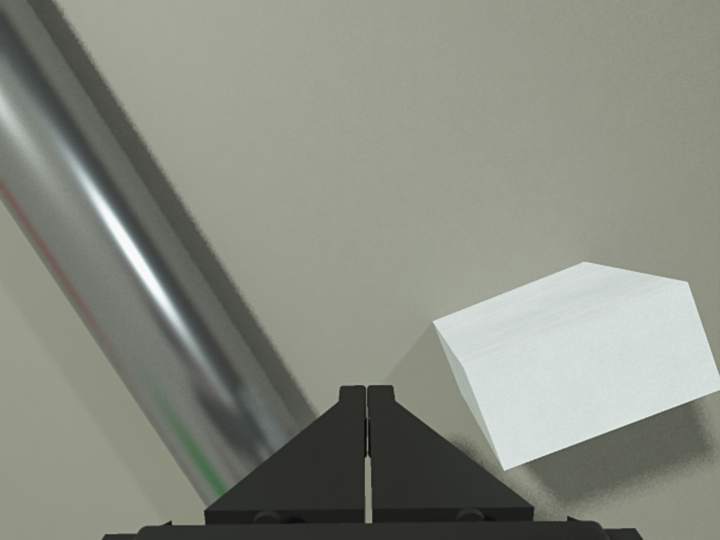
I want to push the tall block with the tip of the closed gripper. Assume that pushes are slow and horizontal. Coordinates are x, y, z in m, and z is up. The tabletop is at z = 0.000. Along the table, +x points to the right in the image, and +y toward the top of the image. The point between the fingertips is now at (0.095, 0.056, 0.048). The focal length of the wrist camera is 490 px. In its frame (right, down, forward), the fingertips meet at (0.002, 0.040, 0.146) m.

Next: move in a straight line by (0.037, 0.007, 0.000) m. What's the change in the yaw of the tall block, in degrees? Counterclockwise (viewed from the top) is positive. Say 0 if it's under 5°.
0
